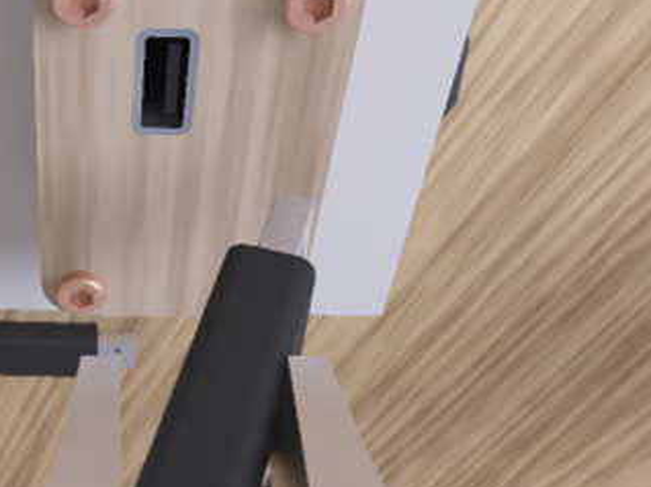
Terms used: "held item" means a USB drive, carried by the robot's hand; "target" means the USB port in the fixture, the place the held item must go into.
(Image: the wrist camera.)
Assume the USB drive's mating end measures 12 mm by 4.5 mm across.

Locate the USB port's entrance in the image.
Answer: (164, 83)

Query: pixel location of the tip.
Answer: (290, 234)

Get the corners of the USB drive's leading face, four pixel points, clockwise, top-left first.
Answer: (277, 190), (316, 199), (302, 275), (265, 266)

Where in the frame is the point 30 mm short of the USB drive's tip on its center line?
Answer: (222, 428)

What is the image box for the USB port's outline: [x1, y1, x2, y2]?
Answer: [140, 35, 191, 128]

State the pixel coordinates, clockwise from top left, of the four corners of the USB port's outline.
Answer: (145, 35), (191, 36), (182, 128), (140, 127)

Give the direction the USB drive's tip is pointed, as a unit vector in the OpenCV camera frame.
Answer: [0.32, -0.73, 0.60]

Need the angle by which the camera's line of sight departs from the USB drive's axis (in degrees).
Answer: 43°

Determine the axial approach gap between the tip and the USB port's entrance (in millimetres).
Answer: 12 mm

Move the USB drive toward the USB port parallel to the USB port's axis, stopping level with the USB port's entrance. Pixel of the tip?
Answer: (280, 168)

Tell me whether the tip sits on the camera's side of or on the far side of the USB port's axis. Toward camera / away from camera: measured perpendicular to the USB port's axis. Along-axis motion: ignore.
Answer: far side

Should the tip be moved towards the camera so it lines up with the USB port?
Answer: yes

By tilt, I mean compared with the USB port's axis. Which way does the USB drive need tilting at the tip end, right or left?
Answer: Left

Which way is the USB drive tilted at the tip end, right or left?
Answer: Right

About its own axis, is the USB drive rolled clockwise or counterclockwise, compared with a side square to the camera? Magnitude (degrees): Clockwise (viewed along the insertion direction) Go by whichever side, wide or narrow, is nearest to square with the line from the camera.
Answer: counterclockwise, 7°

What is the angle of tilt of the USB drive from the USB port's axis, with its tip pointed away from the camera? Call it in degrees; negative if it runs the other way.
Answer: 3
